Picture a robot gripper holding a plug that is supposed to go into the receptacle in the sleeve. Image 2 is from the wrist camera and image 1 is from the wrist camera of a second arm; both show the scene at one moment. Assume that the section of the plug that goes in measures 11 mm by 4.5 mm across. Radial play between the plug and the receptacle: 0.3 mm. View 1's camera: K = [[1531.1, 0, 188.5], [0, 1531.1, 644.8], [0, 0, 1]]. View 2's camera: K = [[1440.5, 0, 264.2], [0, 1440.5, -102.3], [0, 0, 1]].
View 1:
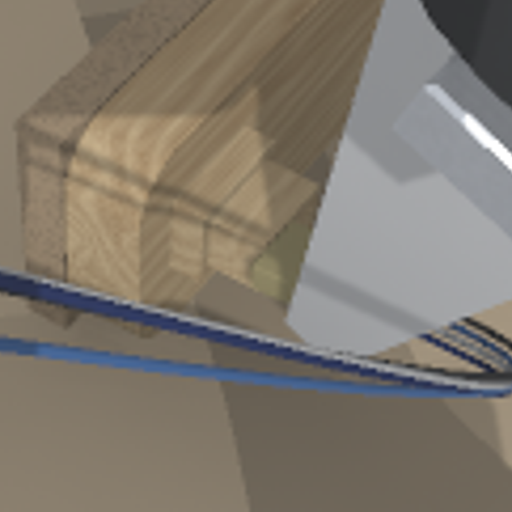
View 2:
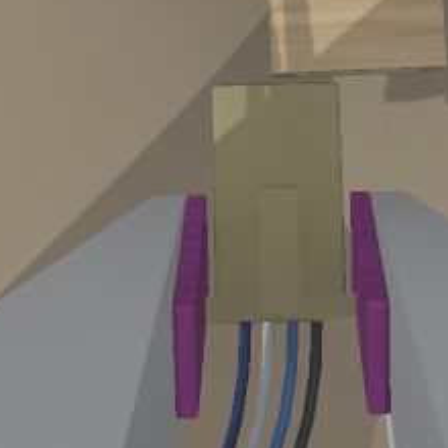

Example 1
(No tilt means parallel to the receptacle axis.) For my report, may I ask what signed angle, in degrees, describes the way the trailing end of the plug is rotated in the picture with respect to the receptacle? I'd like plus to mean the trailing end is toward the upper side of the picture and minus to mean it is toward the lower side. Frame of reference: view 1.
+4°

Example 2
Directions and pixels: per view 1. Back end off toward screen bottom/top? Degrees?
Toward screen top, 4°

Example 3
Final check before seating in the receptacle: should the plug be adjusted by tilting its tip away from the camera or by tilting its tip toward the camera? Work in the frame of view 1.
It should be adjusted by tilting its tip 7° toward the camera.

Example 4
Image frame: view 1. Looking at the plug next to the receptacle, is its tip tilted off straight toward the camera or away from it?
Its tip is tilted off away from the camera.

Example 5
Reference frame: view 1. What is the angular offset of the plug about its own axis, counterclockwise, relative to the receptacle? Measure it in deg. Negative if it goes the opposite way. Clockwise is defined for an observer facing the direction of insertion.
0

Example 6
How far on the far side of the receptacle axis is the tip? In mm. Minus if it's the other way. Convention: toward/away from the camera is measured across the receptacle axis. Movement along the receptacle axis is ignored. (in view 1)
-8

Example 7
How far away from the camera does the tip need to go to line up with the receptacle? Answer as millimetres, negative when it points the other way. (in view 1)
+8
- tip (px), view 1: [271, 254]
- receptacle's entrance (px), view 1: [288, 238]
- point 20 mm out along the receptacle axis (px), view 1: [406, 299]
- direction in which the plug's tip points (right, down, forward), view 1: [-0.82, -0.44, 0.37]
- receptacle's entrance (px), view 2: [356, 72]
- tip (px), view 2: [275, 86]
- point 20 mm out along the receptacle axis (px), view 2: [369, 298]
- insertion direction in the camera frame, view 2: [-0.04, -0.98, 0.18]
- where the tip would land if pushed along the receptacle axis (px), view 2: [275, 73]
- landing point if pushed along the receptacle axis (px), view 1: [264, 250]

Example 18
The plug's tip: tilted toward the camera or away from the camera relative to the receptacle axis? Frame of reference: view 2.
away

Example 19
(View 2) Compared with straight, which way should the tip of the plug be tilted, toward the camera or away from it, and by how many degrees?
Toward the camera, 8°

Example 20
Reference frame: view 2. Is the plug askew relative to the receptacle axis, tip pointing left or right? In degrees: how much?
right, 1°
